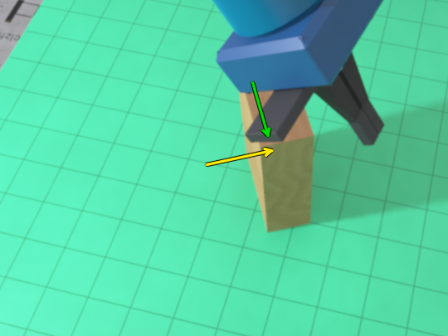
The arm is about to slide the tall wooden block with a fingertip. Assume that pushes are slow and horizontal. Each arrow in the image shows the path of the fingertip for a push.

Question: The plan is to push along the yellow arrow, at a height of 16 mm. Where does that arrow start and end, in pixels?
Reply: From (206, 164) to (271, 150)

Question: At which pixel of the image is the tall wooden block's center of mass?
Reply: (275, 145)

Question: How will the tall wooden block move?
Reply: It slides, and turns clockwise by about 30° (seen from above).
